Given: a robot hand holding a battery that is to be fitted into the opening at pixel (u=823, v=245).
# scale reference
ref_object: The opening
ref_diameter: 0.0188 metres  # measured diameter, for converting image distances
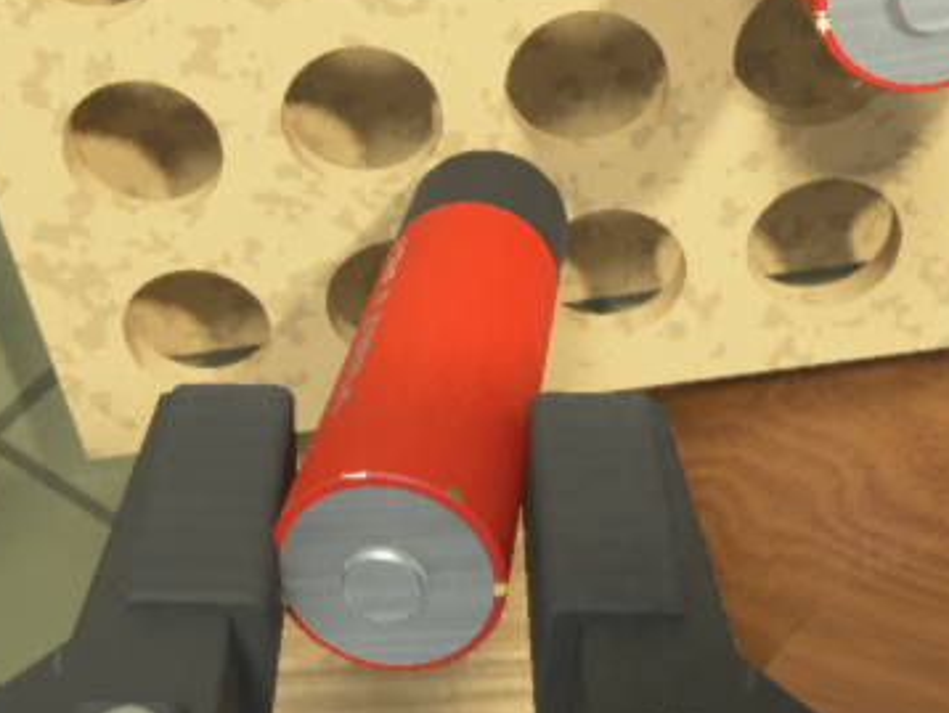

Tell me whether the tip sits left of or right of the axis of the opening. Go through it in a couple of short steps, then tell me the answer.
Tip at [488, 222], opening at [823, 245]
Gap along the axis ≈ 6.6 mm
Pushed straight in, it lands at [486, 192]
Its miss has a component of 313.9 px left
Scale that way ≈ 8.44 px/mm
Offset = 313.9 / 8.44 = 37.2 mm
Answer: Left
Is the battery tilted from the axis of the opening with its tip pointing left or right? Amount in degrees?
7° right
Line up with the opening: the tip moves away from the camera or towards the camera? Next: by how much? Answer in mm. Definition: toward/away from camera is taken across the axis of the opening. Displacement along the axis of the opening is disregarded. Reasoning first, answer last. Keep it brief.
Tip at [488, 222], opening at [823, 245]
Gap along the axis ≈ 6.6 mm
Pushed straight in, it lands at [486, 192]
Its miss has a component of 132.5 px towards the camera
Scale that way ≈ 7.04 px/mm
Offset = 132.5 / 7.04 = 18.8 mm
Answer: 18.8 mm away
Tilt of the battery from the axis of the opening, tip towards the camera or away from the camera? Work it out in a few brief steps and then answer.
Tip at [488, 222]
50 mm back along its center line: [417, 466]
If it were straight, that would be at [509, 526]
The difference has a component of 71.7 px towards the camera
At about 9.11 px/mm, that's 71.7 / 9.11 = 7.9 mm
Its rear end leans asin(7.9 / 50) = 9° that way, so its tip points away from the camera
Answer: Away
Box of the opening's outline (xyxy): [746, 178, 901, 308]
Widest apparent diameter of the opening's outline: 159 px
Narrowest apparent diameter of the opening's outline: 126 px
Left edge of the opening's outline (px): [747, 263]
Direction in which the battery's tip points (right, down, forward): [0.15, -0.41, 0.90]
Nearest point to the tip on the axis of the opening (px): [836, 275]
